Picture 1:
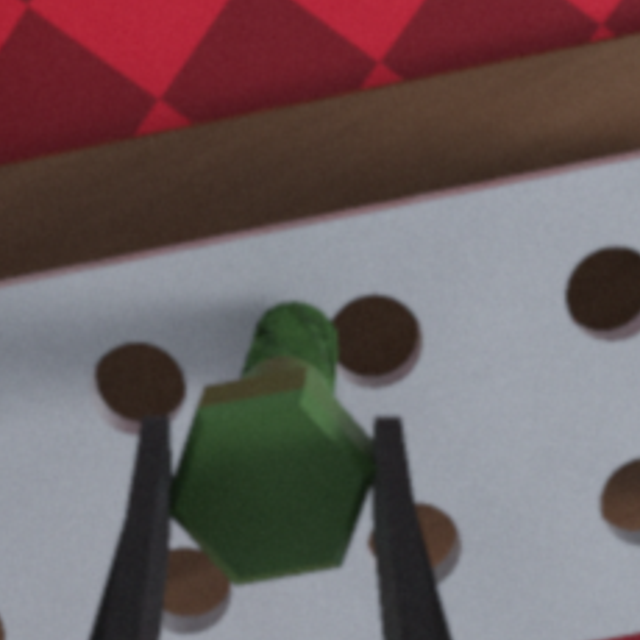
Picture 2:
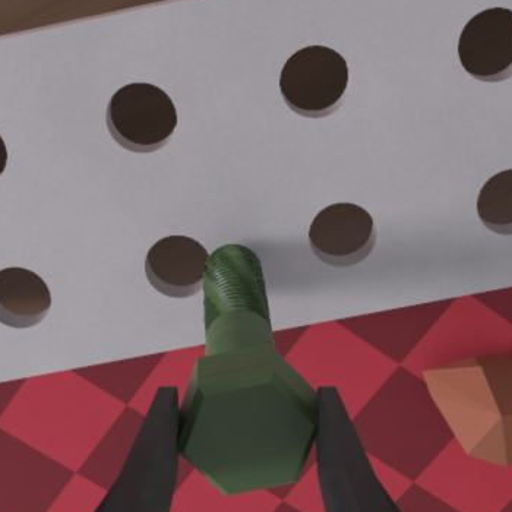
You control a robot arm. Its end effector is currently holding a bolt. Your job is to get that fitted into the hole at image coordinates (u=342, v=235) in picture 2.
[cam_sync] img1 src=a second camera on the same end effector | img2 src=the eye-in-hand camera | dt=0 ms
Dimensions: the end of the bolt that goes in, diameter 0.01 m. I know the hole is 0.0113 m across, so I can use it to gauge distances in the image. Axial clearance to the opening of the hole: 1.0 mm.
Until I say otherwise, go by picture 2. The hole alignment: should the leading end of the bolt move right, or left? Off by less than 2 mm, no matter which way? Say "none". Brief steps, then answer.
Tip at (232, 270), hole at (342, 235)
Gap along the axis ≈ 1.0 mm
Pushed straight in, it lands at (232, 268)
Its miss has a component of 112.9 px left
Scale that way ≈ 5.98 px/mm
Offset = 112.9 / 5.98 = 18.9 mm
=> Right
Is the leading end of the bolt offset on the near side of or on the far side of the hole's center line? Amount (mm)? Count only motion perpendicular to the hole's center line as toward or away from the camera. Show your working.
Picture 2: tip at (232, 270), hole at (342, 235)
Picture 1: tip at (295, 341), hole at (138, 389)
Let g be the gap along the axis, d the offset away from picture 2's camera, and s the offset to the right in picture 2
s ≈ -18.9 mm
In picture 2 it looks 0.9 mm out along the axis: 0.33 g + 0.93 d + 0.16 s = 0.9
In picture 1 it looks -11.0 mm out along the axis: 0.26 g - 0.87 d + 0.42 s = -11.0
Solving: g = 1.1 mm, d = 3.8 mm
=> Far side, 3.8 mm
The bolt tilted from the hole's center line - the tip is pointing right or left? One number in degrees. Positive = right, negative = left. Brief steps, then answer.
Tip at (232, 270)
50 mm back along its center line: (246, 413)
If it were straight, that would be at (227, 412)
The difference has a component of 19.3 px right
At about 8.07 px/mm, that's 19.3 / 8.07 = 2.4 mm
Its rear end leans asin(2.4 / 50) = 3° that way, so its tip points left
=> -3
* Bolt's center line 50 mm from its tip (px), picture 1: (272, 469)
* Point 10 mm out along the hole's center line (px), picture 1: (130, 411)
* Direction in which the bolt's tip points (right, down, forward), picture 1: [0.05, -0.23, 0.97]
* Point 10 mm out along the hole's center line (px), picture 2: (347, 255)
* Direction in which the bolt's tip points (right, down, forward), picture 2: [-0.05, -0.40, 0.91]
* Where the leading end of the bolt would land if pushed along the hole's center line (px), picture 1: (295, 339)
